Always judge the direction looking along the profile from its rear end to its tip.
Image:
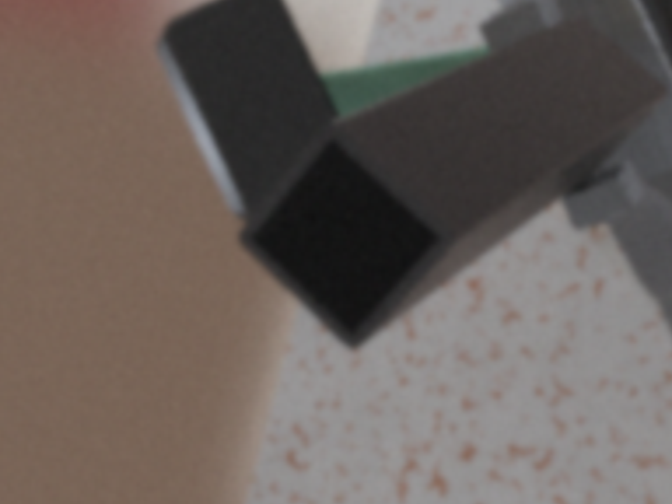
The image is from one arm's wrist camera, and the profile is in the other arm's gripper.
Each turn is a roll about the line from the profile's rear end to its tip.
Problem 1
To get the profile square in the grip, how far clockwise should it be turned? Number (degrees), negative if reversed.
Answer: -24
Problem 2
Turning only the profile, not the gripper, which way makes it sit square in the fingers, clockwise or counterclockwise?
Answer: counterclockwise
